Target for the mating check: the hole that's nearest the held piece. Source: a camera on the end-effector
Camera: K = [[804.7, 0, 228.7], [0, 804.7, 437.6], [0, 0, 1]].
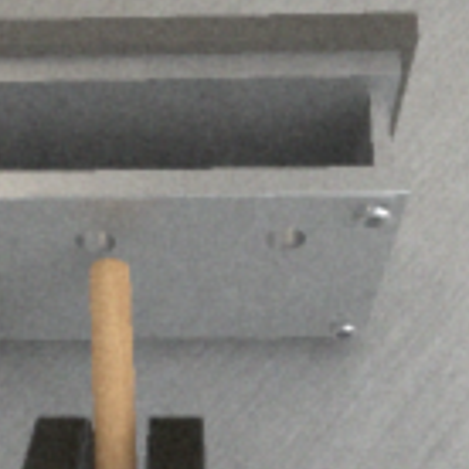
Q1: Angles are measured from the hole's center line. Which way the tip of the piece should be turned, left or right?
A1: It should be turned to the right.
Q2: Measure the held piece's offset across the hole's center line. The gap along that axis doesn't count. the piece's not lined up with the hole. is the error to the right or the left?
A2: to the right
